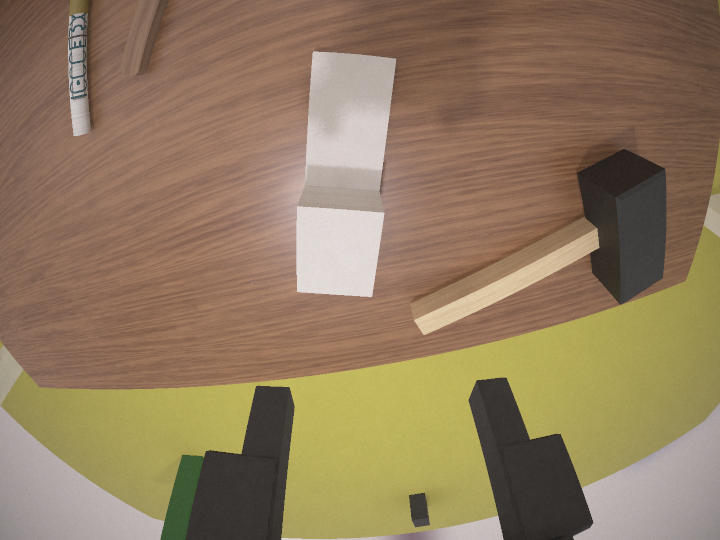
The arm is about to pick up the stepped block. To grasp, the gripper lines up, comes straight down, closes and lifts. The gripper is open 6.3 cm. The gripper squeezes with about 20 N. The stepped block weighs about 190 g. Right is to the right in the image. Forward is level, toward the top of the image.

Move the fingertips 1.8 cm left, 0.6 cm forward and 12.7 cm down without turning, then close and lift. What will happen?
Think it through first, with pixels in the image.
Open fingertips: (290, 221) and (388, 219)
Their height above the table: 3.6 cm
Way in: clear.
The fingers overlap it by 1.3 cm from their tips.
Width at the pads: 5.2 cm
Once gripped, the pads press on it about 5° from head-on.
Weight: about 190 g
Center of mass: (340, 211), 0.1 cm horizontally from the middle of where it's gripped
The pads can hold that.
Answer: It's held firmly, and lifts cleanly.

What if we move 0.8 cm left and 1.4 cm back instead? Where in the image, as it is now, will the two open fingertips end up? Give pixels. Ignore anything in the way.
(277, 415) and (443, 412)

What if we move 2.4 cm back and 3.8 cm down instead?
(308, 358) and (439, 355)

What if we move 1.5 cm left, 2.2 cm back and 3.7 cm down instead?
(277, 358) and (410, 356)

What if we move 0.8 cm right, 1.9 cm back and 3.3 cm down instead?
(323, 360) and (459, 355)

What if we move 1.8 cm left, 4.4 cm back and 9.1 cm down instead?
(291, 318) and (390, 317)

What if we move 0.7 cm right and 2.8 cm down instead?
(317, 338) and (469, 334)

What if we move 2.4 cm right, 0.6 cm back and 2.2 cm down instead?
(360, 358) and (506, 349)
